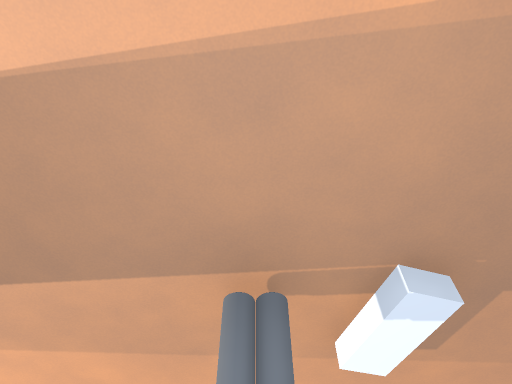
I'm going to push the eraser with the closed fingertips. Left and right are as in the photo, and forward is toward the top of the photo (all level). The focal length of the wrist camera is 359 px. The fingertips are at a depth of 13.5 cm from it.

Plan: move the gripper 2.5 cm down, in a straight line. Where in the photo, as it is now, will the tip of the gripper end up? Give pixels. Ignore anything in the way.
(255, 254)

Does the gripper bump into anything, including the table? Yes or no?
Yes

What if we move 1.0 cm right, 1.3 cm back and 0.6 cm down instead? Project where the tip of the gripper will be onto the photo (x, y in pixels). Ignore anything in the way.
(278, 309)

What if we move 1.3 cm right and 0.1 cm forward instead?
(289, 301)

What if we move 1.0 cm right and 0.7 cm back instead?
(280, 314)
